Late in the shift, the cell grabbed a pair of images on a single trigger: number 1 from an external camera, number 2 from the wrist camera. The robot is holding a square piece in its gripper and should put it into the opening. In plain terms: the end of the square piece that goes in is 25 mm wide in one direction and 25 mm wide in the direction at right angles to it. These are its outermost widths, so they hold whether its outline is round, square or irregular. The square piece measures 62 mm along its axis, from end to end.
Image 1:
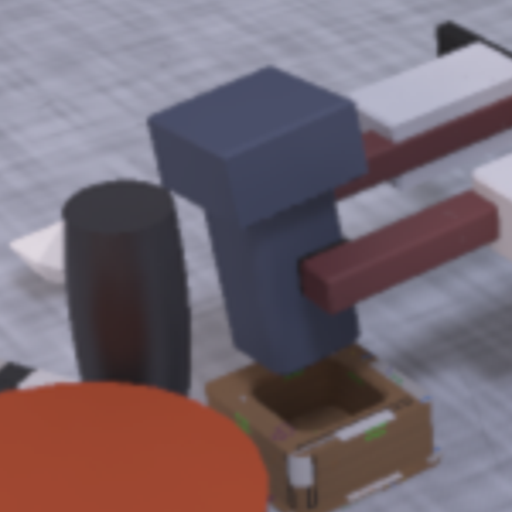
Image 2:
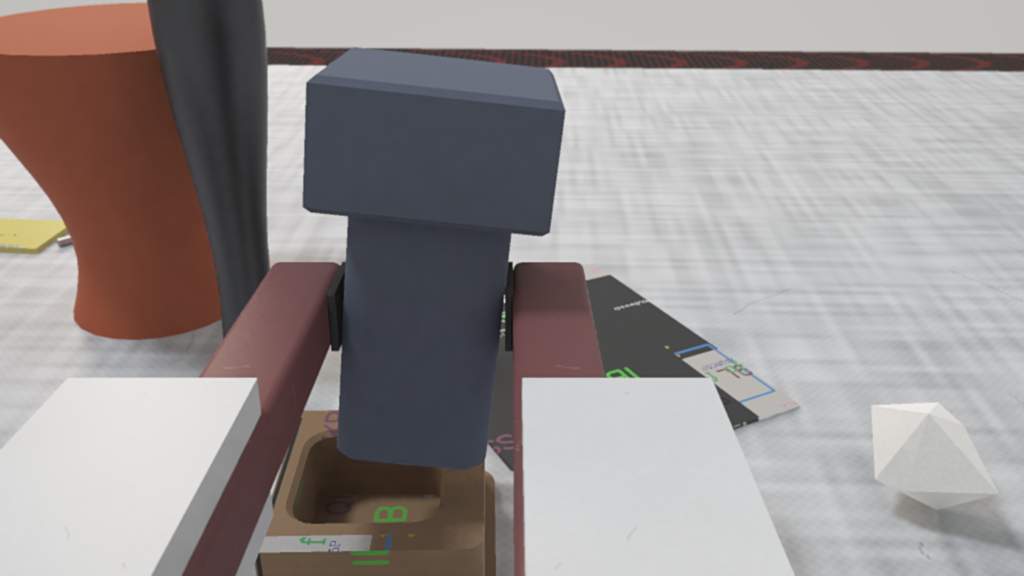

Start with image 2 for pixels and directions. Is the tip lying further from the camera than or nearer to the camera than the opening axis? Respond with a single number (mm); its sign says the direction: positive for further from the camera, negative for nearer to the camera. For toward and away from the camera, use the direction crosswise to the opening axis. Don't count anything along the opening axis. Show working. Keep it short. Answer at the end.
Image 2: tip at [416, 429], opening at [371, 472]
Image 1: tip at [297, 341], opening at [317, 391]
Let g be the gap along the axis, d the offset away from image 2's camera, and s the offset to the right in image 2
s ≈ 8.4 mm
In image 2 it looks 6.6 mm out along the axis: 0.8 g + 0.6 d - 0.02 s = 6.6
In image 1 it looks 12.2 mm out along the axis: 0.83 g - 0.37 d + 0.41 s = 12.2
Solving: g = 9.8 mm, d = -1.7 mm
Answer: -1.7
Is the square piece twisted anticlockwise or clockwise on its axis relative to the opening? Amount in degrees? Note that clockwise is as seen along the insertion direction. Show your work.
Across its tip, its midline runs from [349, 422] to [482, 435]
Matched to the opening, that would run from [349, 423] to [482, 434]
So it's rolled about 1° clockwise
Answer: 1 deg clockwise
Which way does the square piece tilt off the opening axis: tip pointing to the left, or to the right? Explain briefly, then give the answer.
Tip at [416, 429]
50 mm back along its center line: [438, 150]
If it were straight, that would be at [401, 156]
The difference has a component of 38.9 px to the right
At about 6.49 px/mm, that's 38.9 / 6.49 = 6.0 mm
Its upper end leans asin(6.0 / 50) = 7° that way, so its tip points to the left
Answer: Left
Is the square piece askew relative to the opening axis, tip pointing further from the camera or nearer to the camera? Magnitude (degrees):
4 deg nearer
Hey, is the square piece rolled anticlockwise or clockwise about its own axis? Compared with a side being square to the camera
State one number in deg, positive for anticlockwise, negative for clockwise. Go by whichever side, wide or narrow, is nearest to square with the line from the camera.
-3
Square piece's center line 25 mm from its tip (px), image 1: [278, 250]
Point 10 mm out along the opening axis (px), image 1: [316, 356]
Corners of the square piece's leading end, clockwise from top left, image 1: [231, 345], [310, 307], [364, 338], [283, 378]
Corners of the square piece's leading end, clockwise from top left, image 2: [359, 392], [483, 403], [480, 471], [338, 458]
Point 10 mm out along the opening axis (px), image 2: [367, 426]
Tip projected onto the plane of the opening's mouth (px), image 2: [418, 473]
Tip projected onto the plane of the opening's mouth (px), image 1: [299, 375]
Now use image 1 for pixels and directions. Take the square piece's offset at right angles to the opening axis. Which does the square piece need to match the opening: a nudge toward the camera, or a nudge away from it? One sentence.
It needs a nudge toward the camera.
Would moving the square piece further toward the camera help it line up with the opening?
Yes
